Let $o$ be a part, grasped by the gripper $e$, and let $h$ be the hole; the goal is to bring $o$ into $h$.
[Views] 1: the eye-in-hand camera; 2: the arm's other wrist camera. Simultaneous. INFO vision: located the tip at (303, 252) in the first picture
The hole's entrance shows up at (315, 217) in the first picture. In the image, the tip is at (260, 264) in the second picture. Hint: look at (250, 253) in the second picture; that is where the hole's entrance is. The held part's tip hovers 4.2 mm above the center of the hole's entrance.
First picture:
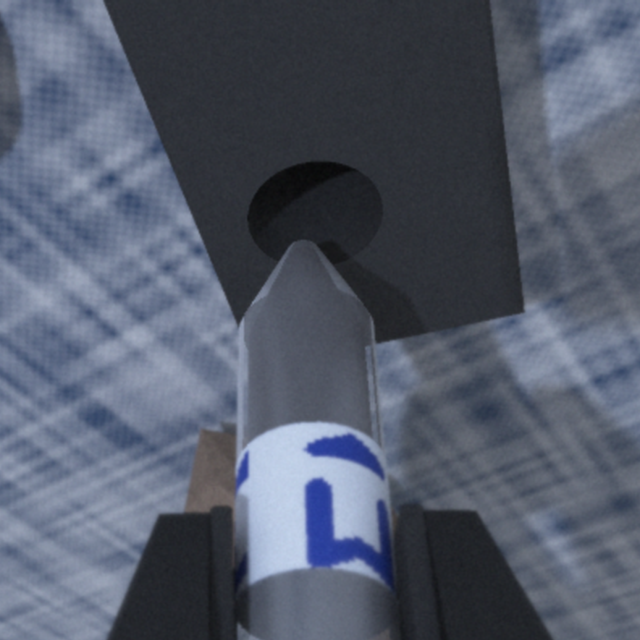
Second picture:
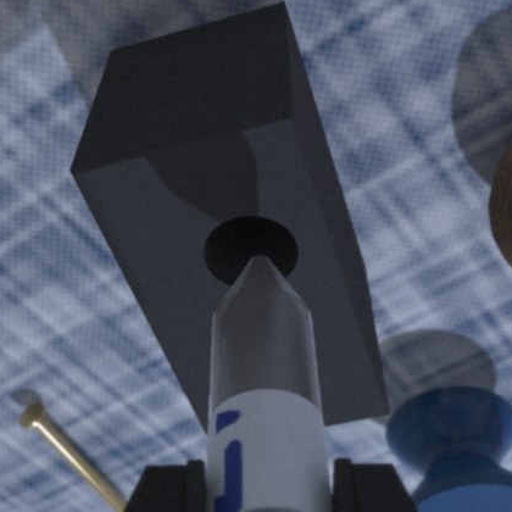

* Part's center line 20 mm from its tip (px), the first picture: (307, 386)
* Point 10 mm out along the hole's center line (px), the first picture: (319, 278)
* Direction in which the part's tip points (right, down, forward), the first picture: [0.04, -0.81, 0.59]
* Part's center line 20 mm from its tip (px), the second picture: (263, 362)
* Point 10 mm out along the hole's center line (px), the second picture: (250, 297)
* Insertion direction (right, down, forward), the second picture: [0.00, -0.54, 0.84]
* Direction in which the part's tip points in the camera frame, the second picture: [-0.02, -0.54, 0.84]
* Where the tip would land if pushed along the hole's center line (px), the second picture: (260, 246)
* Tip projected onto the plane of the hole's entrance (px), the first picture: (301, 227)

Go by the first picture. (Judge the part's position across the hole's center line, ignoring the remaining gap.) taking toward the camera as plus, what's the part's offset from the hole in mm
-1 mm

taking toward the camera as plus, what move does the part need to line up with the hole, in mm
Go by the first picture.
+1 mm

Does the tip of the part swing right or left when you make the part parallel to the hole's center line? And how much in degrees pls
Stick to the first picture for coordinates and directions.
1.2° left

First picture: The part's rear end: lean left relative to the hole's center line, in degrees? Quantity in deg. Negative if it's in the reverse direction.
+1.2

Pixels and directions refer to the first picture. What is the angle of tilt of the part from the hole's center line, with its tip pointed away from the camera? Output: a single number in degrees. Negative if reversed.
+0.2
